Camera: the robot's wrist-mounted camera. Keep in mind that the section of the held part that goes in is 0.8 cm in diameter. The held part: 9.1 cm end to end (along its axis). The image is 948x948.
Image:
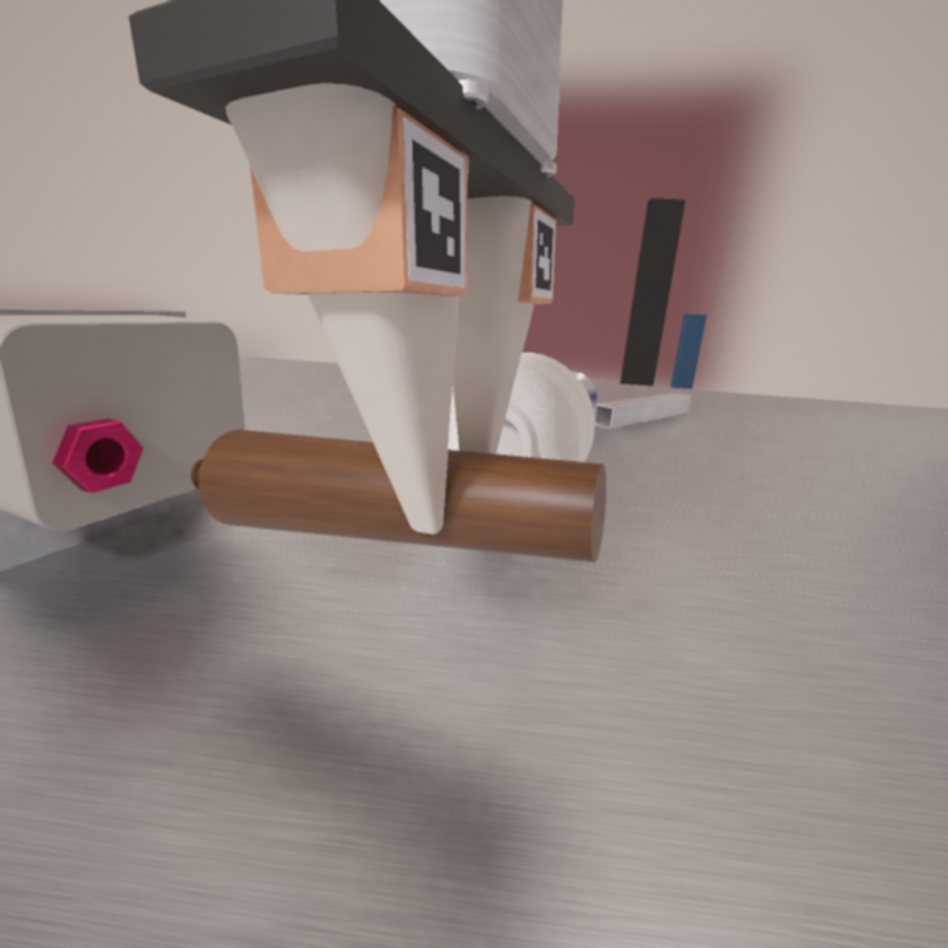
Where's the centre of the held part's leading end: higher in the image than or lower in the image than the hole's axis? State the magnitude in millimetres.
higher, 2.2 mm
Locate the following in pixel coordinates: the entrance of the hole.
(107,457)
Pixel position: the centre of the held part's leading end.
(204,474)
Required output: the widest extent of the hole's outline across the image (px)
40 px
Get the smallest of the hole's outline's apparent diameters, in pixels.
36 px
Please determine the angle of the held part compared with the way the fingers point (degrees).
87.8°
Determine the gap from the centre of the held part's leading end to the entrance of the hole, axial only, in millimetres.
28.9 mm
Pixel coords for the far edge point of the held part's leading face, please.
(217,477)
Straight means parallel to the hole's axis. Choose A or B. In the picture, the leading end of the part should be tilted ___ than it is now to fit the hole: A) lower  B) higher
B
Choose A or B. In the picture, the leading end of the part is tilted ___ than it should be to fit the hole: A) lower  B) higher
A
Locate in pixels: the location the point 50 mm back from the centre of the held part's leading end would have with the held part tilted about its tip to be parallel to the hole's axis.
(382,521)
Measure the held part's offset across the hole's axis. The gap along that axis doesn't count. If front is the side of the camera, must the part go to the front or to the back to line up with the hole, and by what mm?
To the front, 3.7 mm.
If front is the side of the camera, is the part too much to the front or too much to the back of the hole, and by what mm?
Too much to the back, 3.7 mm.
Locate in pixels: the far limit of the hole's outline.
(125,461)
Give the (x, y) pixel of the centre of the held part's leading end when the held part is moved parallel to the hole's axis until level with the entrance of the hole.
(124,452)
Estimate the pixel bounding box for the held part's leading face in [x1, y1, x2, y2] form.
[189, 457, 217, 490]
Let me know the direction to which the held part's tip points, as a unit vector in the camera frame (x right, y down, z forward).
[-0.93, -0.07, 0.36]
